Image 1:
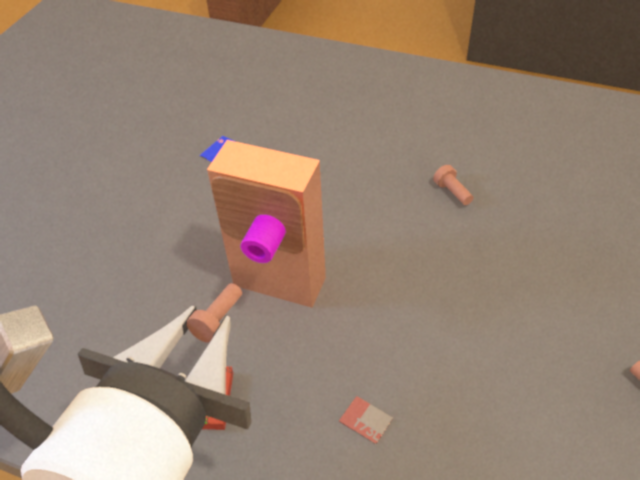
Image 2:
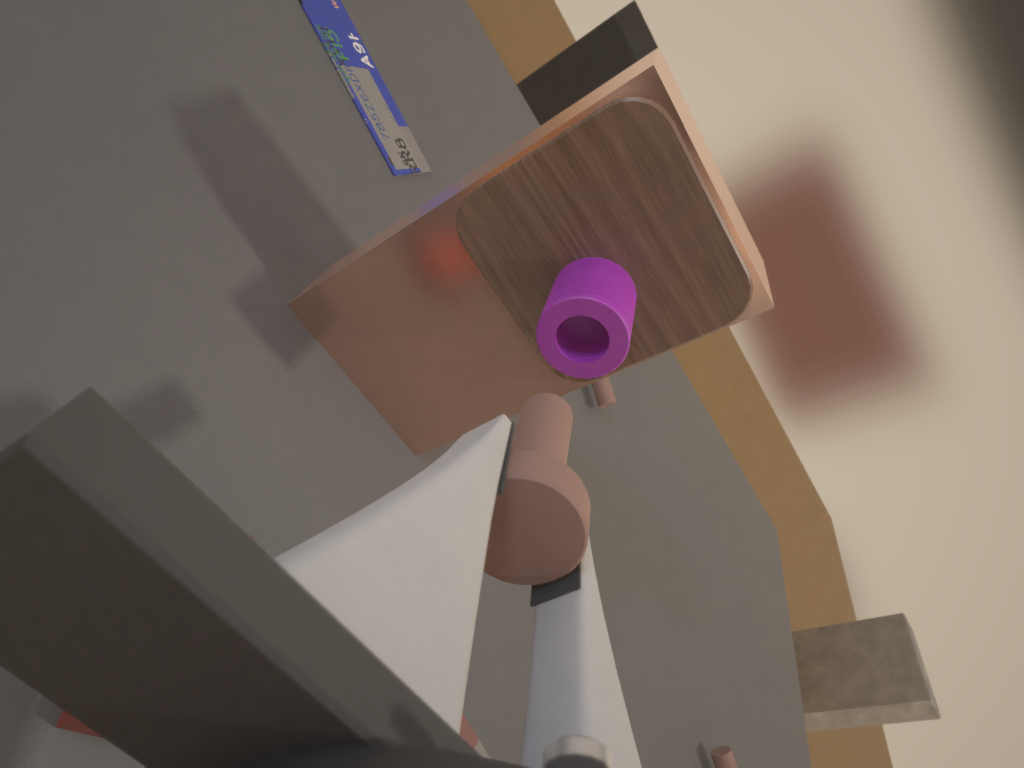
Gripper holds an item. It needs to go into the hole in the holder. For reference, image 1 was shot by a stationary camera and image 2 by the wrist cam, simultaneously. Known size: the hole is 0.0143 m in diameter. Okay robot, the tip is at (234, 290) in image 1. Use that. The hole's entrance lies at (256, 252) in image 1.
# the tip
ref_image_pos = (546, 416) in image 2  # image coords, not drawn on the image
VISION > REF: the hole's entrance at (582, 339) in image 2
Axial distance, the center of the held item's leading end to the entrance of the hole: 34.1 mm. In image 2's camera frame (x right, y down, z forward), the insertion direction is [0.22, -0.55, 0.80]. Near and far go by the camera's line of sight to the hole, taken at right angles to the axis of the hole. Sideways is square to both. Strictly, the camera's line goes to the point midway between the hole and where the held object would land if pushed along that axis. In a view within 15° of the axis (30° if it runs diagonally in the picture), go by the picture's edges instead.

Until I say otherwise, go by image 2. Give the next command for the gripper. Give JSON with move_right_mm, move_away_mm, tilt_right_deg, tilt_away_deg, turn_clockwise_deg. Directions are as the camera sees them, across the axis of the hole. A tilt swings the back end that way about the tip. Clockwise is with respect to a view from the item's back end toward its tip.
{"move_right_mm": 3.0, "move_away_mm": -0.9, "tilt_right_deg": -2, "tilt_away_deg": 11, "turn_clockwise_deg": 0}
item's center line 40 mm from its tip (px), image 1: (201, 328)
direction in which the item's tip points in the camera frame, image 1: [0.45, -0.58, 0.68]
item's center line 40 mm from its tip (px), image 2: (521, 526)
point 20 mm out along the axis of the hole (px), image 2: (570, 381)
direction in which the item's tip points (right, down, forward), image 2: [0.15, -0.40, 0.90]
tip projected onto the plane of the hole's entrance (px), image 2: (570, 339)
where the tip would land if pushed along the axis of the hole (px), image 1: (254, 254)
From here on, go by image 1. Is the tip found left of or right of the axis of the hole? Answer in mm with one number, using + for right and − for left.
-0.2
